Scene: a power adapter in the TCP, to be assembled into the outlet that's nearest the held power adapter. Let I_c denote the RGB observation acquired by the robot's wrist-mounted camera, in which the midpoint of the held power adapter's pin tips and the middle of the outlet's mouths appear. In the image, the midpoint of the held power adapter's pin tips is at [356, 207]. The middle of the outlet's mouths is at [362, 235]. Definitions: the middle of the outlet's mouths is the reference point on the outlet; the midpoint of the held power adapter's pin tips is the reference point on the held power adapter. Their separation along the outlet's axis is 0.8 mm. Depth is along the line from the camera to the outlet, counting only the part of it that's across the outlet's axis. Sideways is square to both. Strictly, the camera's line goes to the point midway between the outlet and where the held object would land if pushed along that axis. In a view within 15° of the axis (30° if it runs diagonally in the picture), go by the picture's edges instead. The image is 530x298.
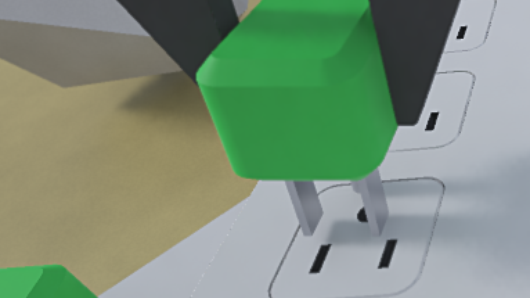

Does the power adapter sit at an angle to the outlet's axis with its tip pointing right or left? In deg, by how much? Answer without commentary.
Left, 6 degrees
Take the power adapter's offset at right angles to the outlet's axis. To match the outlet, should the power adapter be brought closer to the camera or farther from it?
Closer
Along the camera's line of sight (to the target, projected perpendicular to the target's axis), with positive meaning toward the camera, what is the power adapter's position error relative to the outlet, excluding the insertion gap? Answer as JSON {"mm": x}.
{"mm": -7.4}
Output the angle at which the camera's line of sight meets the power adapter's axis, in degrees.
50 degrees
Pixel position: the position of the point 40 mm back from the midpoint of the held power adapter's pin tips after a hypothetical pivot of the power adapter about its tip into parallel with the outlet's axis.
[275, 31]
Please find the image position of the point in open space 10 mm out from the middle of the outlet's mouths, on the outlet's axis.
[344, 196]
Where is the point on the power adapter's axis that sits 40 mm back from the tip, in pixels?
[304, 25]
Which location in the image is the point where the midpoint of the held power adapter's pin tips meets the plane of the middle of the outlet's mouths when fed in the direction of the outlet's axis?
[357, 210]
